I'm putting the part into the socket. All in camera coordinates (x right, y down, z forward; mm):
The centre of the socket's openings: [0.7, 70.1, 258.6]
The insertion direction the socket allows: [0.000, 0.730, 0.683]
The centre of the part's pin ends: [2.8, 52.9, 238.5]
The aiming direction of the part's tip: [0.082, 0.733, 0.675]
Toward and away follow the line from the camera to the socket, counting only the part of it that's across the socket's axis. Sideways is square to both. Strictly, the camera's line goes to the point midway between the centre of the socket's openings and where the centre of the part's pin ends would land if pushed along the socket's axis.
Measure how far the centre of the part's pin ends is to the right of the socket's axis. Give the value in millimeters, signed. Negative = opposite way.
+2

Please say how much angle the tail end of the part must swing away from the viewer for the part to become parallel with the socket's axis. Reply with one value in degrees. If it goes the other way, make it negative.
0

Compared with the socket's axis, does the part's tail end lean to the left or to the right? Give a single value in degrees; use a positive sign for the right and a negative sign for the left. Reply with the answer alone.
-5

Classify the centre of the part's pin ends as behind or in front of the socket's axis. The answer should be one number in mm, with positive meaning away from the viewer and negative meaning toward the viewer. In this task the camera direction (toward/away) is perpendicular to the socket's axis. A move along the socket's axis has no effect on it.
-3
